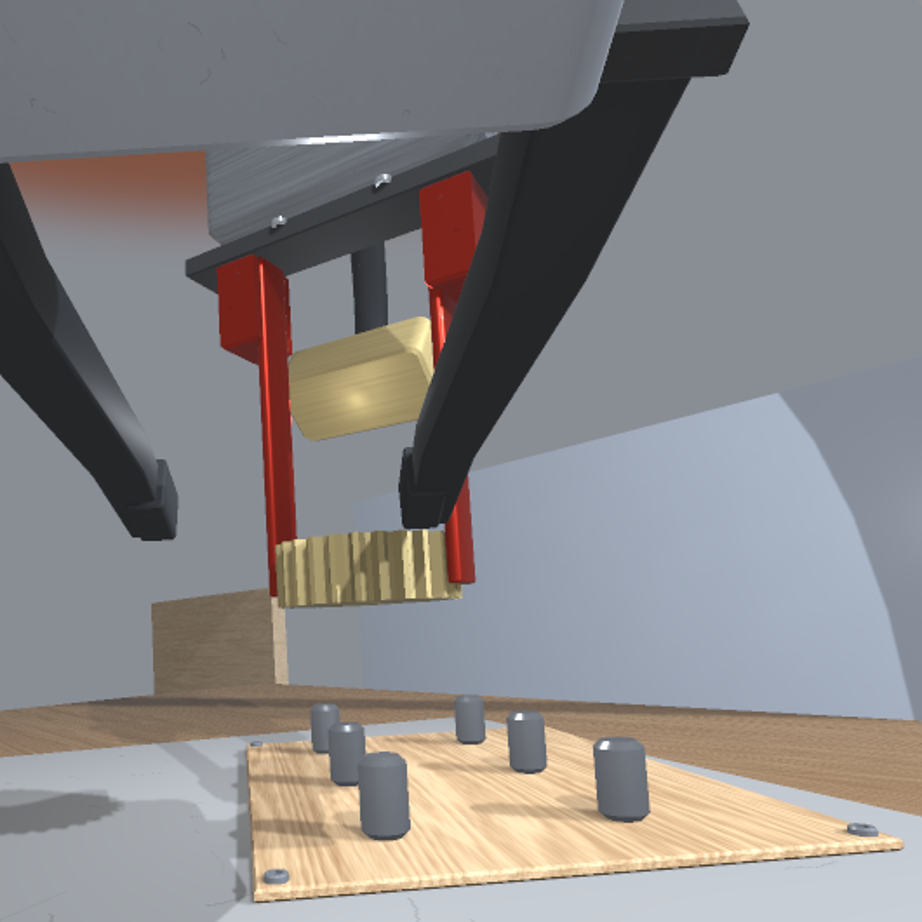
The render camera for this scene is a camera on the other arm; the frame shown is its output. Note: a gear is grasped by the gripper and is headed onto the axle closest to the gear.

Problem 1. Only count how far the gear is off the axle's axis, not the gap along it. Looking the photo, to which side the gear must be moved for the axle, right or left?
Right
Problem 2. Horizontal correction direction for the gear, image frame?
right
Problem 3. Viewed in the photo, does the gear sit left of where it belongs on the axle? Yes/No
Yes
